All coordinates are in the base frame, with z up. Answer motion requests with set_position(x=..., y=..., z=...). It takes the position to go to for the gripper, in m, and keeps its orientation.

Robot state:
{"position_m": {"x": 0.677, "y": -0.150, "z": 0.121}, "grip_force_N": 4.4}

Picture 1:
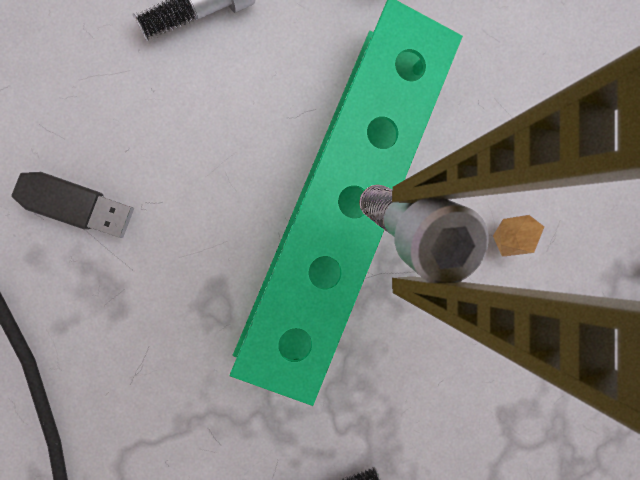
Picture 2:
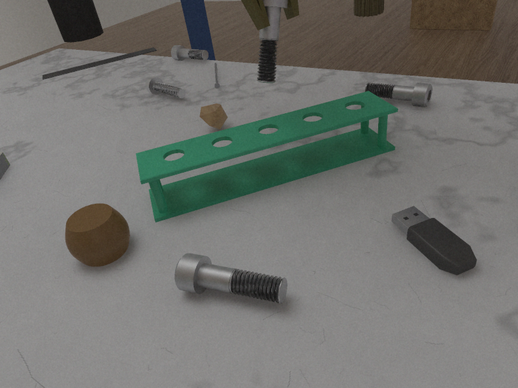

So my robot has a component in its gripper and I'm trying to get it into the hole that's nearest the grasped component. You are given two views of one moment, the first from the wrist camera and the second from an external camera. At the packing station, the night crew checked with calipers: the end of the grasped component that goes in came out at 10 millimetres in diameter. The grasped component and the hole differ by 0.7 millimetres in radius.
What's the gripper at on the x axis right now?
0.677 m

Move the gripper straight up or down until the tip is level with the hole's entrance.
set_position(x=0.677, y=-0.150, z=0.095)
